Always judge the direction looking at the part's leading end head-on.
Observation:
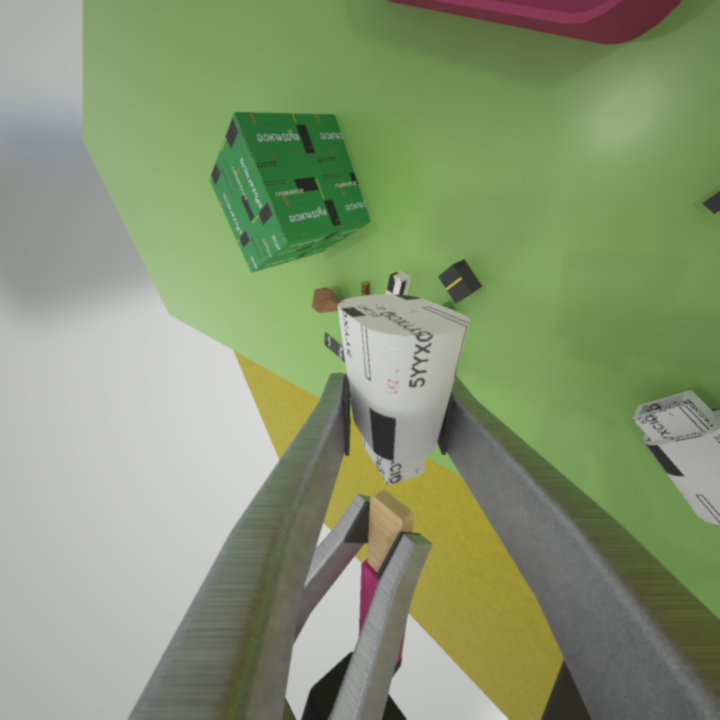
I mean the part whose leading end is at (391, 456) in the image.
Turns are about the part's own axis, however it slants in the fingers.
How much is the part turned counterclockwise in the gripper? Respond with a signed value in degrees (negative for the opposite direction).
-22

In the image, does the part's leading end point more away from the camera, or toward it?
Away

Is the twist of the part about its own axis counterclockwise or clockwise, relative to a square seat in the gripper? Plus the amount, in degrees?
Clockwise, 22°
